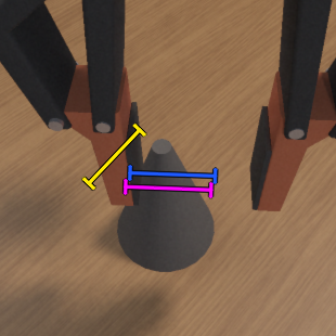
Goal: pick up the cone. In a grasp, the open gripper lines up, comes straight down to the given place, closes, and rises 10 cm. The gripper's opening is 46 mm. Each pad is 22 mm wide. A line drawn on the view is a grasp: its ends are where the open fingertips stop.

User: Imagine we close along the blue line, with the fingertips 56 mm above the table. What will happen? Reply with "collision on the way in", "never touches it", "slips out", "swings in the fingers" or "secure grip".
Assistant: secure grip
